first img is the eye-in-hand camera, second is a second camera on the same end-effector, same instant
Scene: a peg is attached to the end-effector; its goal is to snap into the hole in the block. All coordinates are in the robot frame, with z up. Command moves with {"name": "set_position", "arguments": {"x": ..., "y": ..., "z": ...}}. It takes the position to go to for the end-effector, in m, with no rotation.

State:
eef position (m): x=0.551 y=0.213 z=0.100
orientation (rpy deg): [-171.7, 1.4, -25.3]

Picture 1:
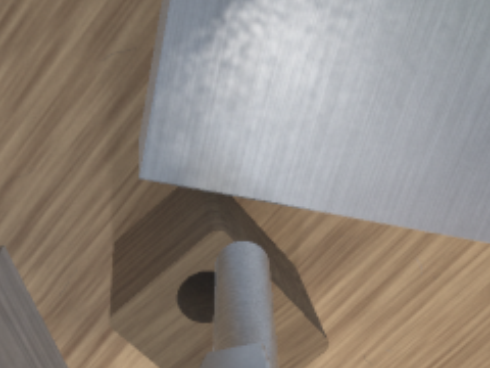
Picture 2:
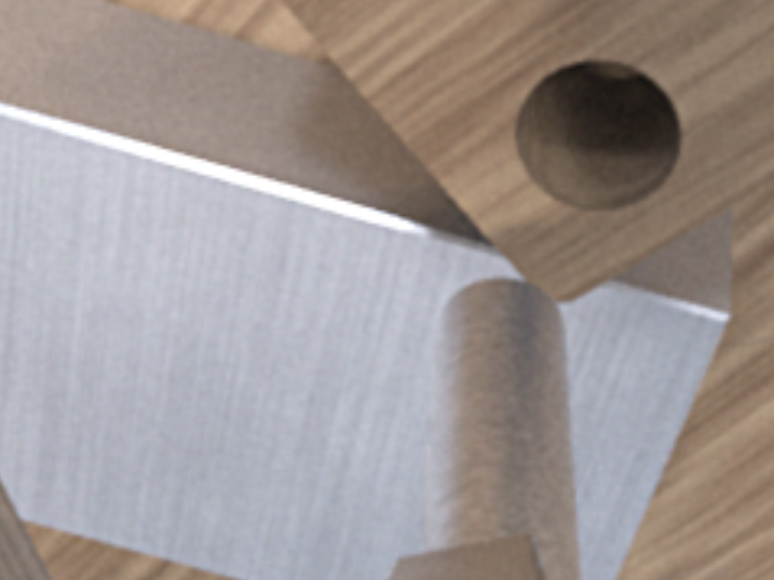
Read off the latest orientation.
[-171.7, 1.4, -25.3]

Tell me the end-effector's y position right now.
0.213

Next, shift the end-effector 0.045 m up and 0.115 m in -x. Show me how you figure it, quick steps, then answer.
Now at x=0.551 y=0.213 z=0.100
Move by x=-0.115 y=0.000 z=0.045
x: 0.551 - 0.115 = 0.436
y: 0.213 + 0.000 = 0.213
z: 0.100 + 0.045 = 0.145
Answer: {"name": "set_position", "arguments": {"x": 0.436, "y": 0.213, "z": 0.145}}
